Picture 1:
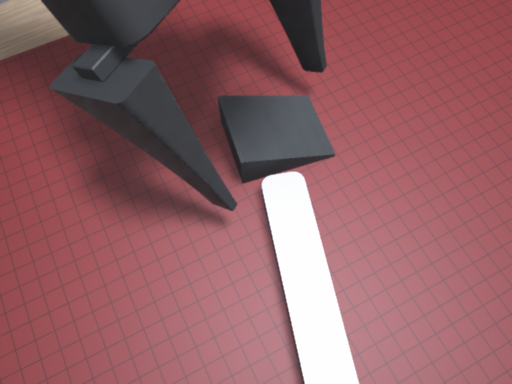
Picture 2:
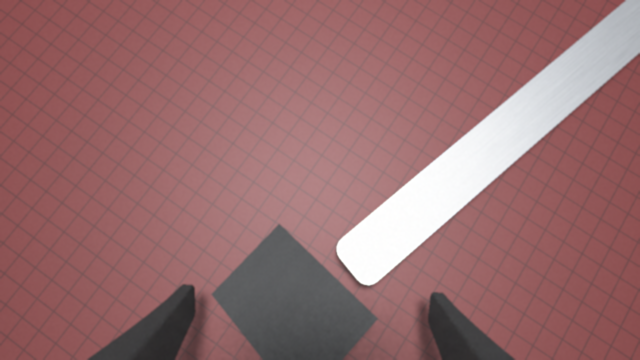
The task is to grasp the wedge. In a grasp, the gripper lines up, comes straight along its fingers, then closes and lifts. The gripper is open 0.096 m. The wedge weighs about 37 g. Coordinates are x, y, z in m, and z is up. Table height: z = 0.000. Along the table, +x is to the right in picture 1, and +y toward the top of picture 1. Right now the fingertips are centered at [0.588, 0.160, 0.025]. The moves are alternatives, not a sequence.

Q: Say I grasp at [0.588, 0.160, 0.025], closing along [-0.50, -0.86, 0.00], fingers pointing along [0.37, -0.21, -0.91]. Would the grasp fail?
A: Yes.

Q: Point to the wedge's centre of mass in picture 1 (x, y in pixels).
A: [265, 134]

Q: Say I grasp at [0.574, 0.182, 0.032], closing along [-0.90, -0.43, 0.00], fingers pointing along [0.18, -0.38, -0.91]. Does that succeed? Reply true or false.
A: false
